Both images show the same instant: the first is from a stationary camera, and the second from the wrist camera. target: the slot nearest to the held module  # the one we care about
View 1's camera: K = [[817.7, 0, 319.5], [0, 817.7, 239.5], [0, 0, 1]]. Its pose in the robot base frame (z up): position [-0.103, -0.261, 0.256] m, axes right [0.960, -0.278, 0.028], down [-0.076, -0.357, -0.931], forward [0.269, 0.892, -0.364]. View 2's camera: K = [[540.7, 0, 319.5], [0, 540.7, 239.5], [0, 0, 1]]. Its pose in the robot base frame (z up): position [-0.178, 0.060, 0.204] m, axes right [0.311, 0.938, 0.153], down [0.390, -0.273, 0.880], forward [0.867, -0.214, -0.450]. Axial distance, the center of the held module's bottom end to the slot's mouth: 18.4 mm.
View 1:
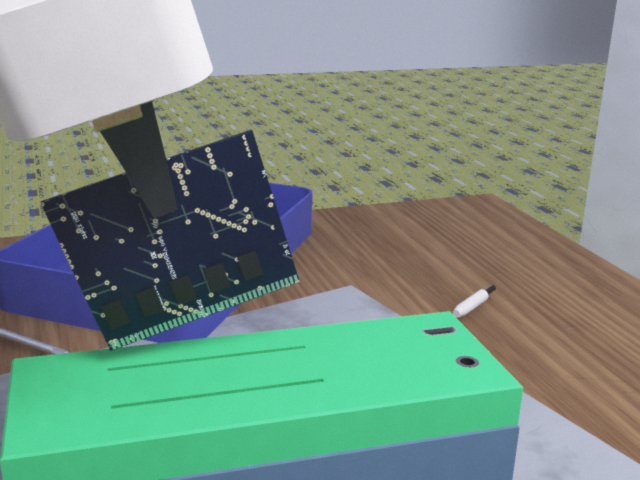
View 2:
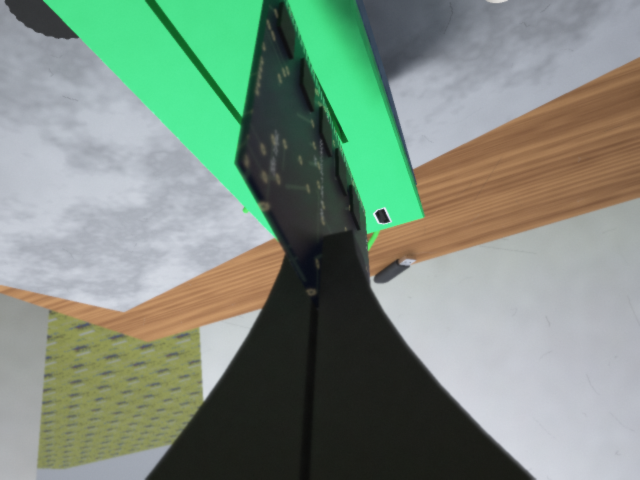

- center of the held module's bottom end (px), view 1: (206, 315)
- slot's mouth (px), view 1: (209, 357)
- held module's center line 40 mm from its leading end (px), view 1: (174, 232)
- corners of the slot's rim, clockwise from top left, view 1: (110, 367), (301, 345), (303, 348), (110, 370)
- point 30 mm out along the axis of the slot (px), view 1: (208, 292)
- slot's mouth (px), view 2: (308, 67)
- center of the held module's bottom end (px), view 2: (326, 111)
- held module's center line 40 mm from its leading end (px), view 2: (326, 212)
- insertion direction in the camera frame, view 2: [-0.15, -0.88, 0.45]
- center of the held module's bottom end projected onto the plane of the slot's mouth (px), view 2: (316, 63)
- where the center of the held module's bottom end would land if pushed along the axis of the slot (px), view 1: (207, 354)

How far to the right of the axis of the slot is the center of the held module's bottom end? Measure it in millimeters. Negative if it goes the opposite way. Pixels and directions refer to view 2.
+2.5

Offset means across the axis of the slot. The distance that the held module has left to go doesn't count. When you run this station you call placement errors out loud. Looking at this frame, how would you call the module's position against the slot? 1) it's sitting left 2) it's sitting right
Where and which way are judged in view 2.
2

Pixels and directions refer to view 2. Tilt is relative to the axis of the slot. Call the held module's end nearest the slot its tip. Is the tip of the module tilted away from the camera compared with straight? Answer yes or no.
yes

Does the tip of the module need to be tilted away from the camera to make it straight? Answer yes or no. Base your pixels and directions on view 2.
no

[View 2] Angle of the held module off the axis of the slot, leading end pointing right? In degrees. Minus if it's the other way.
+6.8

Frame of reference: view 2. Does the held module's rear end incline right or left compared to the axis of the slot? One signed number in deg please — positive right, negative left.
-6.8

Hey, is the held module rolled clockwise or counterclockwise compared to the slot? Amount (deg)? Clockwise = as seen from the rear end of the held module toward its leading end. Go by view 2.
clockwise, 1.4 degrees

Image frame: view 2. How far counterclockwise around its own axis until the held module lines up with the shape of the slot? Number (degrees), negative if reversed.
+1.4

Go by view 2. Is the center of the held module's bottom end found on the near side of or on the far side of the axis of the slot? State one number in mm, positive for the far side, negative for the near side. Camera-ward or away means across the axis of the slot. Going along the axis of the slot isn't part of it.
-1.0

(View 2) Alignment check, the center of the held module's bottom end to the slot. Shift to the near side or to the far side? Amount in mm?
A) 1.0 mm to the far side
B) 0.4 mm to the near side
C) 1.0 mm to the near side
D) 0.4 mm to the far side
A

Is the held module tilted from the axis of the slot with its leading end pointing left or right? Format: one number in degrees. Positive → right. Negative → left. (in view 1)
+16.7
